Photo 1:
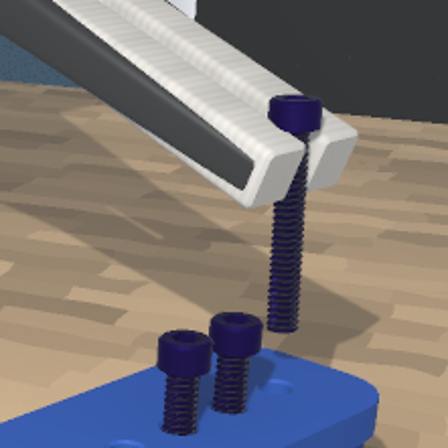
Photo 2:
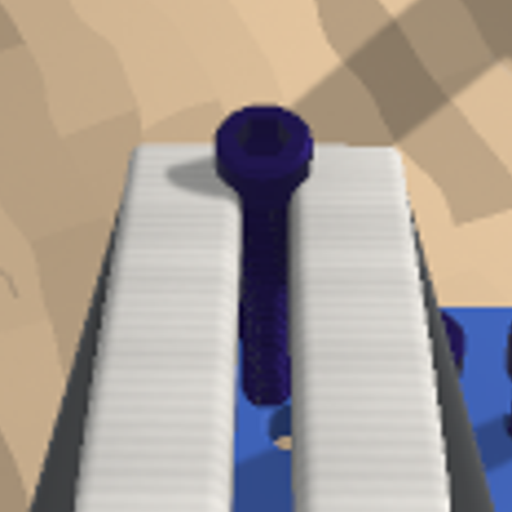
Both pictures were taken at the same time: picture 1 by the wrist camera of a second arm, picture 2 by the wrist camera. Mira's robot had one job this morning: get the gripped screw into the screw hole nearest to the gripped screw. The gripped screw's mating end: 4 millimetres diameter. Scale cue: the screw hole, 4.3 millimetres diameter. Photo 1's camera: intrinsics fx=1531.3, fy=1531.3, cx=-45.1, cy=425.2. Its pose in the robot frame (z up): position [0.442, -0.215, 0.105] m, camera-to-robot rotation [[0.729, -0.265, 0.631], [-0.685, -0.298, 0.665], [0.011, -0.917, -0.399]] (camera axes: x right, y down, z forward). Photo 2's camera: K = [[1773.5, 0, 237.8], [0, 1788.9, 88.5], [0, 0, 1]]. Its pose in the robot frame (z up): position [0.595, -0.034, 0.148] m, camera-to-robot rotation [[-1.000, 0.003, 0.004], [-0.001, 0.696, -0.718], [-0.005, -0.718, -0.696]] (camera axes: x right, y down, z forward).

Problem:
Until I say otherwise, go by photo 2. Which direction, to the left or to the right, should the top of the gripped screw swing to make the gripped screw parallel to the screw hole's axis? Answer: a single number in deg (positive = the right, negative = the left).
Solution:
1
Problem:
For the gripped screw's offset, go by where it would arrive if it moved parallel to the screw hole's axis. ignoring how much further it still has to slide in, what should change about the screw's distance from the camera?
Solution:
make it farther
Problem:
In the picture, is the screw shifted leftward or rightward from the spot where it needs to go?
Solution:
It's shifted leftward.
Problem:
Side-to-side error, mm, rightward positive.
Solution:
-2 mm
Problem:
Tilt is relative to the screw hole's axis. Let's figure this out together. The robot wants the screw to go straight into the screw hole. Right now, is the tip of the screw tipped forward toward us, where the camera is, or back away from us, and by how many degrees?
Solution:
Back away from us, 3 degrees.
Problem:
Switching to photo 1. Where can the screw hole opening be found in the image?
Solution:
[275, 386]
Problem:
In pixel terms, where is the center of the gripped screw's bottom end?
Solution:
[281, 329]
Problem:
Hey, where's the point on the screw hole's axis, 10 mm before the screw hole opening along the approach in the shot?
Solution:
[283, 309]
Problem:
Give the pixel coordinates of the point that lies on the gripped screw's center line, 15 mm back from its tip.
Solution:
[289, 208]
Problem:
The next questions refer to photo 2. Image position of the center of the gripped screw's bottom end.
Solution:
[267, 387]
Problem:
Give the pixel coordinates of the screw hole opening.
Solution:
[293, 424]
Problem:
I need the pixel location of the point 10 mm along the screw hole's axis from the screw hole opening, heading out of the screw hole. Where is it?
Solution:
[296, 344]
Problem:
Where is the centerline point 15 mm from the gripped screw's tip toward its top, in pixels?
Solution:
[265, 264]
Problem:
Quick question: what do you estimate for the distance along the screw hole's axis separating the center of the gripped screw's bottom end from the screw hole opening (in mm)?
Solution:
7
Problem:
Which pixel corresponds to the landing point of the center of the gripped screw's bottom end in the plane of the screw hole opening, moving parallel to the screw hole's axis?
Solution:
[267, 439]
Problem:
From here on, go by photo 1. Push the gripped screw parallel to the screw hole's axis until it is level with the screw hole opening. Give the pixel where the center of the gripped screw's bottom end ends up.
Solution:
[276, 379]
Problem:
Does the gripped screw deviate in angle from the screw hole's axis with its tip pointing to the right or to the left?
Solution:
right
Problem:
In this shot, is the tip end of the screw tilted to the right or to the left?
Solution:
It's tilted to the right.
